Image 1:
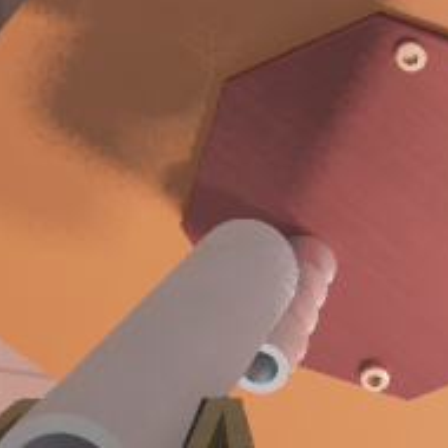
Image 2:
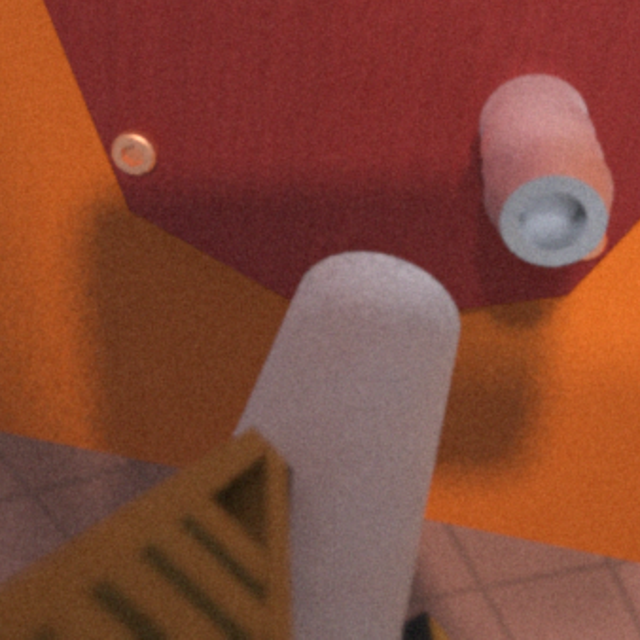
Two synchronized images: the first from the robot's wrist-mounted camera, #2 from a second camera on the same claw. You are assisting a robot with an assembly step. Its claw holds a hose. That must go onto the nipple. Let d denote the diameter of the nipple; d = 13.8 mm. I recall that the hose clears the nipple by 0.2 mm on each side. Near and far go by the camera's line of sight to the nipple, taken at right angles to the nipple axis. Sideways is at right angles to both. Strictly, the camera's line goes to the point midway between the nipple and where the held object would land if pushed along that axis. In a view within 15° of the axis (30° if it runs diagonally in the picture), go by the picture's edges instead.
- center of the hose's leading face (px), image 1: (246, 271)
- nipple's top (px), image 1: (259, 367)
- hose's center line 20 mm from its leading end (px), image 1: (180, 352)
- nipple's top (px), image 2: (553, 222)
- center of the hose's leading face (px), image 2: (377, 314)
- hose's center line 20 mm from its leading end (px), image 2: (329, 469)
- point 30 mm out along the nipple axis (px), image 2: (596, 436)
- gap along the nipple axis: 1.9 mm
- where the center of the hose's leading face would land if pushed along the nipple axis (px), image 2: (378, 304)
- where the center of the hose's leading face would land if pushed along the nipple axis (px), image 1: (250, 263)

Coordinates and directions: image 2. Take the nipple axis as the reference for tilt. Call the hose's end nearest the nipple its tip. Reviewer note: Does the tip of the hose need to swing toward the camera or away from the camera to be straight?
The tip needs to swing 8° away from the camera.

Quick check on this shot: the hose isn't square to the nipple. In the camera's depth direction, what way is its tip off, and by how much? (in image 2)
Toward the camera, 8°

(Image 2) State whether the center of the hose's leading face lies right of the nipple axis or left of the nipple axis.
left

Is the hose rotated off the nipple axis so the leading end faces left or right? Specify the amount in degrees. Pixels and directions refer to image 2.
8° right

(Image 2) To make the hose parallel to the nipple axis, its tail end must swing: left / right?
right

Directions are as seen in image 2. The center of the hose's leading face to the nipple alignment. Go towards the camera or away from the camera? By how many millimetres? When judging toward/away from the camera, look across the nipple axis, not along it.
10.6 mm towards

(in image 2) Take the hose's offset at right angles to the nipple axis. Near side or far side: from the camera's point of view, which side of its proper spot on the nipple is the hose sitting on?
Far side

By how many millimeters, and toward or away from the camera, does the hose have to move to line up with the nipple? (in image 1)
19.2 mm away from the camera.

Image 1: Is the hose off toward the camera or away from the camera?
toward the camera
